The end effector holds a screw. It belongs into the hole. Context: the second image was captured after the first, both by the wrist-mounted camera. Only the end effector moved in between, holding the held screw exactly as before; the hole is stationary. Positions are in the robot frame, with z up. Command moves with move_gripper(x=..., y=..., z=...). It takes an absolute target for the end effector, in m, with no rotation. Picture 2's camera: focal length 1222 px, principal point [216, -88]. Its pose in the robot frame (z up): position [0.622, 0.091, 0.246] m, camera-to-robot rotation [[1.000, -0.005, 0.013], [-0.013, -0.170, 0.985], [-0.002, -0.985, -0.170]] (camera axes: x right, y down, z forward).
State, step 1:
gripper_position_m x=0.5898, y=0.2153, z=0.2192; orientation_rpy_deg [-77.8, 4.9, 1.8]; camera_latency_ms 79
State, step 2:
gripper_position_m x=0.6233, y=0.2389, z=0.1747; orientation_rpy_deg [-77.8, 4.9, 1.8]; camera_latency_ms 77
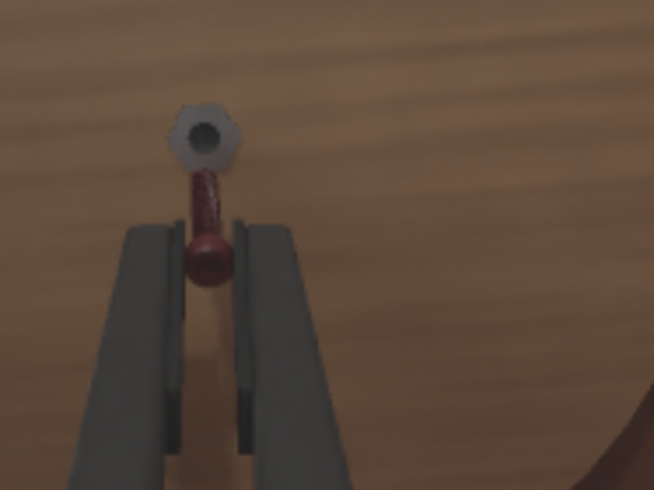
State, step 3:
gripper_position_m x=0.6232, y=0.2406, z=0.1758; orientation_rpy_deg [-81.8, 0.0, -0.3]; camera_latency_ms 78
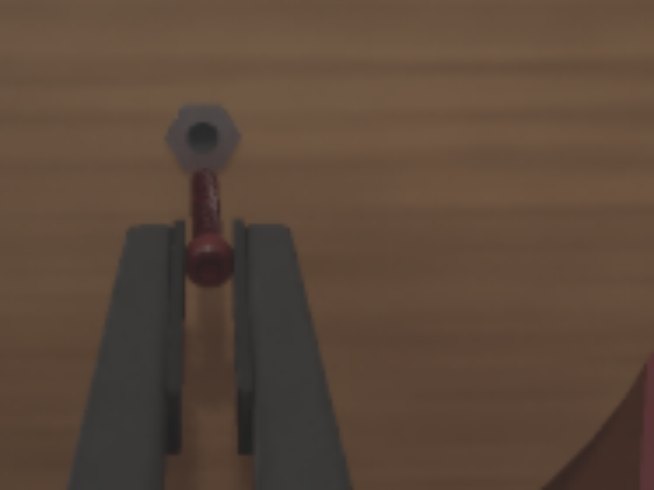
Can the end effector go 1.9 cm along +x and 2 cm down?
move_gripper(x=0.6422, y=0.2406, z=0.1558)

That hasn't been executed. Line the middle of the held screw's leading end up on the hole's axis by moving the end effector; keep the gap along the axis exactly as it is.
move_gripper(x=0.6231, y=0.2406, z=0.1784)

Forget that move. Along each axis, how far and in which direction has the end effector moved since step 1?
x=0.0334, y=0.0253, z=-0.0434
